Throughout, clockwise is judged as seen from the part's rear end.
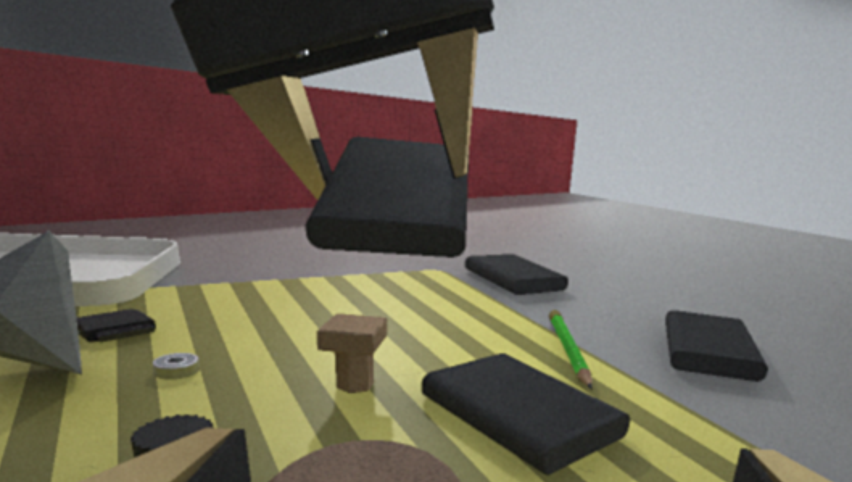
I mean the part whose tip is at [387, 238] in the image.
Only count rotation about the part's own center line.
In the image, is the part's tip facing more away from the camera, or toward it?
toward

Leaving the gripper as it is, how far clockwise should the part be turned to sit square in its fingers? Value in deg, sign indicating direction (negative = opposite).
18
